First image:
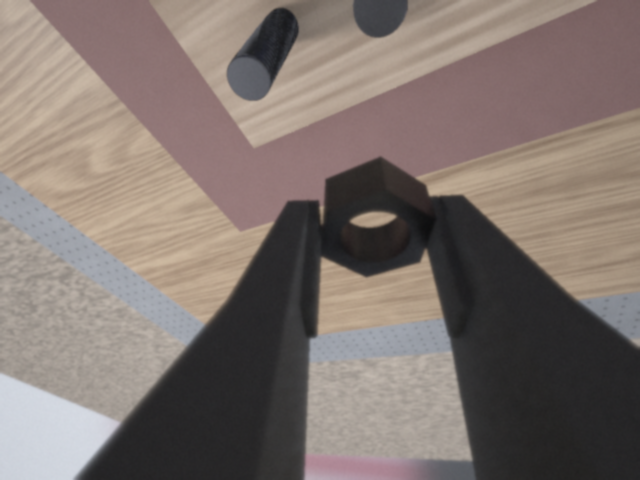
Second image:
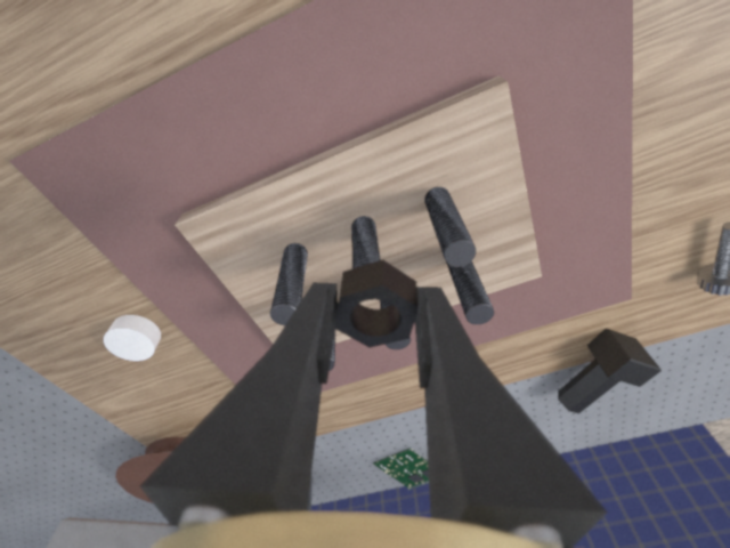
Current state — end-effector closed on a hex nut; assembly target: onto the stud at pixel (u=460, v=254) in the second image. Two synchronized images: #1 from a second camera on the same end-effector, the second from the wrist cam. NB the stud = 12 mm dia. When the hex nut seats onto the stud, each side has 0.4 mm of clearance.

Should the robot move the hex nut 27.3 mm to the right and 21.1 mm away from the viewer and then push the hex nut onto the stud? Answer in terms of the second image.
No. Swing the hex nut's rear end 5° to the right, pivoting on its leading end. Then make that move, and guide it straight on.
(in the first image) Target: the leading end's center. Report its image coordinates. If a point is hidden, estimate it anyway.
(371, 203)
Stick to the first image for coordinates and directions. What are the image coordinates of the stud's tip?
(248, 79)
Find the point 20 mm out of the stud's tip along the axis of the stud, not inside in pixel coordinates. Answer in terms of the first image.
(223, 117)
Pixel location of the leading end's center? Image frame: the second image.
(376, 291)
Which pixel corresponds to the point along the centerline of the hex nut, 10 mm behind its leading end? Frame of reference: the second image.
(375, 318)
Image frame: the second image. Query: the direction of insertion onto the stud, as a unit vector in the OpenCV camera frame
[-0.04, -0.60, 0.80]
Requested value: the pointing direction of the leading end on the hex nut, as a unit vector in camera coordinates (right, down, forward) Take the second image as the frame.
[0.05, -0.63, 0.78]
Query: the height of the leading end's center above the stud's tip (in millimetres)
33.8 mm
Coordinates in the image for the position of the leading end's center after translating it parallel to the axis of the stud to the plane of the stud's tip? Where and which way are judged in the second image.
(370, 227)
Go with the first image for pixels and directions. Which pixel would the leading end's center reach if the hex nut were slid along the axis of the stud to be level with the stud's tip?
(374, 121)
